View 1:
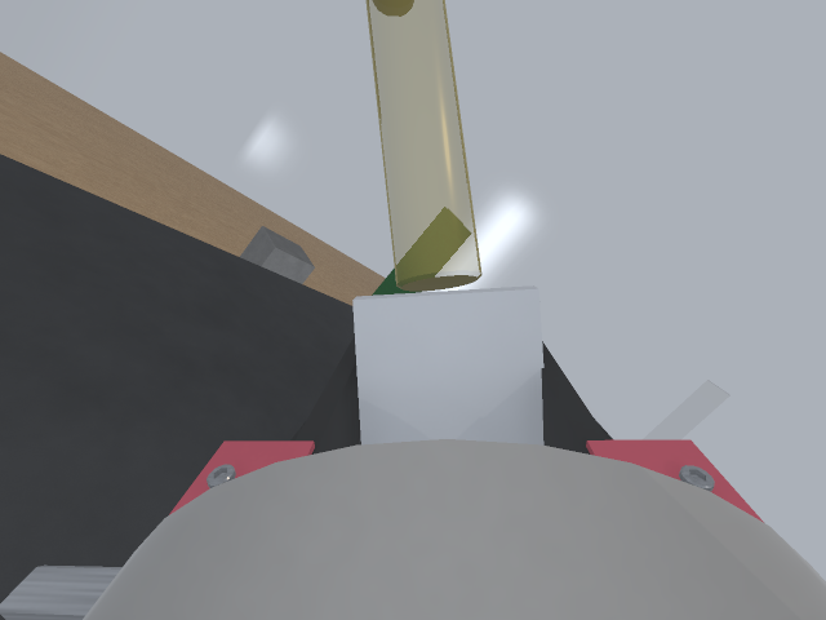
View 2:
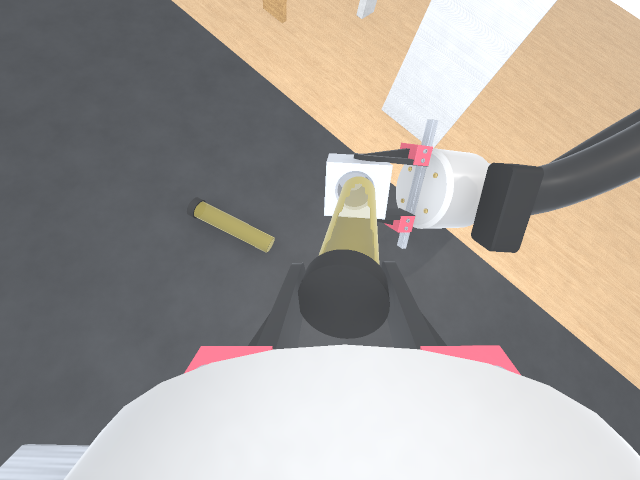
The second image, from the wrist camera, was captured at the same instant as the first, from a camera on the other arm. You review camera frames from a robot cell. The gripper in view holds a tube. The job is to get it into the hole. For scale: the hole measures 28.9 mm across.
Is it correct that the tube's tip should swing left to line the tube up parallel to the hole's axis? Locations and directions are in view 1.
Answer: Yes

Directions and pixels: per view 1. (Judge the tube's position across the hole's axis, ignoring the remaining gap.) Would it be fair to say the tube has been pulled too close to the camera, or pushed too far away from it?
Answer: pulled

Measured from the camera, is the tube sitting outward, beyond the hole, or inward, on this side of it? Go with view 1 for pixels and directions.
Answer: Inward

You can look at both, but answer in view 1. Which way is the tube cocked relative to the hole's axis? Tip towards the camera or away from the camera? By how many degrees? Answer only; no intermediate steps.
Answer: 6° towards

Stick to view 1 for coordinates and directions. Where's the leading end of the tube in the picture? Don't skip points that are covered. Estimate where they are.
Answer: (439, 284)

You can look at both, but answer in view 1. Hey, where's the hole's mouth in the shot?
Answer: (441, 295)

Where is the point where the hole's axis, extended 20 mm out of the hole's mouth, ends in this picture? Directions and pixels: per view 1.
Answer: (437, 234)

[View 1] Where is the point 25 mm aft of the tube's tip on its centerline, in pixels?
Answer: (430, 209)

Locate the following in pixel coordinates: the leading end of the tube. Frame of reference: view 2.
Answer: (358, 192)

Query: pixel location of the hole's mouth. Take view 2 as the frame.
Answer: (354, 190)

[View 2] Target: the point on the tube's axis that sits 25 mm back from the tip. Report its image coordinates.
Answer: (356, 202)

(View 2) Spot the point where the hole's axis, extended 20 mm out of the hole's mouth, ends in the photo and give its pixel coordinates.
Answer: (356, 197)

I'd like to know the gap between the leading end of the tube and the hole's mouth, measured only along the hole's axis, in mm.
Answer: 3

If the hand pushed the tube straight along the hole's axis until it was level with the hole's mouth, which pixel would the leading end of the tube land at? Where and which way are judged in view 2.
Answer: (357, 191)

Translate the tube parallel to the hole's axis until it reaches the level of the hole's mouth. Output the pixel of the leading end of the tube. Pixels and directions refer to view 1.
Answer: (440, 294)

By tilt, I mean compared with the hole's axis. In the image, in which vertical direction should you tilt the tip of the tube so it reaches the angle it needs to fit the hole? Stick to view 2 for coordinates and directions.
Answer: Down

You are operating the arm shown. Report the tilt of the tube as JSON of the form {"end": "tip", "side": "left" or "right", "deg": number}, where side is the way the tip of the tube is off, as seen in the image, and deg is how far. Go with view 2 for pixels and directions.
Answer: {"end": "tip", "side": "right", "deg": 6}

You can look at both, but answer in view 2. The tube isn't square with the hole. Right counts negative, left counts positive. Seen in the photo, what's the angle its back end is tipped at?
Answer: 6°
